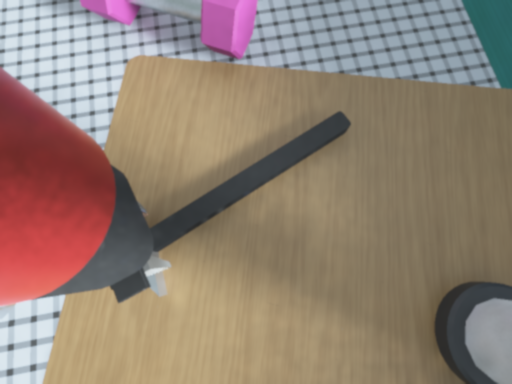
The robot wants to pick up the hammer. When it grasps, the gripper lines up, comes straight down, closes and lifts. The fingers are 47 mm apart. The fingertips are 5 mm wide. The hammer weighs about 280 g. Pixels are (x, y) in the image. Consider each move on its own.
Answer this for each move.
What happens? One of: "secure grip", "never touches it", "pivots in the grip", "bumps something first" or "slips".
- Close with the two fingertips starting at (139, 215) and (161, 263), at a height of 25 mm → never touches it
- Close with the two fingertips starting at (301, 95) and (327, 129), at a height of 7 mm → bumps something first
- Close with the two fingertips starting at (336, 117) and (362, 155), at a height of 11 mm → bumps something first
